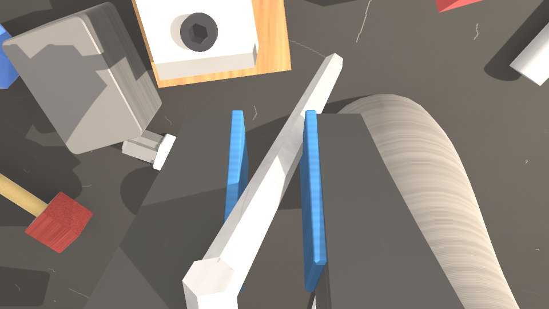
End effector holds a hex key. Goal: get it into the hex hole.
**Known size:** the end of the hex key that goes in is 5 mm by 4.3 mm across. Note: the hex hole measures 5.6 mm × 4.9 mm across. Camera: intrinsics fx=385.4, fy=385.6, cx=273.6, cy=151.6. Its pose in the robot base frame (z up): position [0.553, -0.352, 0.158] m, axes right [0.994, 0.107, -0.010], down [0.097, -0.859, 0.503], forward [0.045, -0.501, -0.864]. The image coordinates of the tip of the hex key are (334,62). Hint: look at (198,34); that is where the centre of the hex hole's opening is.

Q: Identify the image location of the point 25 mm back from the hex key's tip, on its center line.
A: (314,99)
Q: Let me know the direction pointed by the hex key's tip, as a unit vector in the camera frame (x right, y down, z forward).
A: [0.29, -0.49, 0.82]
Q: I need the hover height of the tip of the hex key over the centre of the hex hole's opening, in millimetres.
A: 7
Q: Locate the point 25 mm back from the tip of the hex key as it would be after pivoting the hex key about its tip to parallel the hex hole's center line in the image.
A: (349,99)
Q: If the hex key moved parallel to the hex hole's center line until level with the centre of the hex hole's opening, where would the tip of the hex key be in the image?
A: (331,54)
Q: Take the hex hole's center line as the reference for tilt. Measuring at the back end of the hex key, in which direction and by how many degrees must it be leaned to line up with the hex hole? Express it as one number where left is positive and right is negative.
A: -16°
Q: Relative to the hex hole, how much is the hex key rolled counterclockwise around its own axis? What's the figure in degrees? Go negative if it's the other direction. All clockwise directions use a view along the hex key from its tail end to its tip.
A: -8
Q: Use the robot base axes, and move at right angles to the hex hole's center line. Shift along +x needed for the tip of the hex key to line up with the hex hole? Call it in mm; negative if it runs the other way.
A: -36
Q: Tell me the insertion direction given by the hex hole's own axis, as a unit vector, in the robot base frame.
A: [0.00, 0.00, -1.00]
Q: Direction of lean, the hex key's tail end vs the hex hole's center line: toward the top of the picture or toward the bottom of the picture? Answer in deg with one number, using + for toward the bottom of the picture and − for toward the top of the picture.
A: 1
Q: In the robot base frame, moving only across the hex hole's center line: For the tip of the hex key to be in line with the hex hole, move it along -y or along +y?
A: +y
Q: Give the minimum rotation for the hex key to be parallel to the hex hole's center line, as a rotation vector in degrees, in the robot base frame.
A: [-3, 16, 0]
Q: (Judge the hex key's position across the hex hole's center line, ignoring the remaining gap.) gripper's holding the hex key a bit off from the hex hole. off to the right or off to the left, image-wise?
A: to the right
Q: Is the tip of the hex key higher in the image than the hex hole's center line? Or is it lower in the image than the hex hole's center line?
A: lower
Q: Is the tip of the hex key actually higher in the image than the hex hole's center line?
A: no
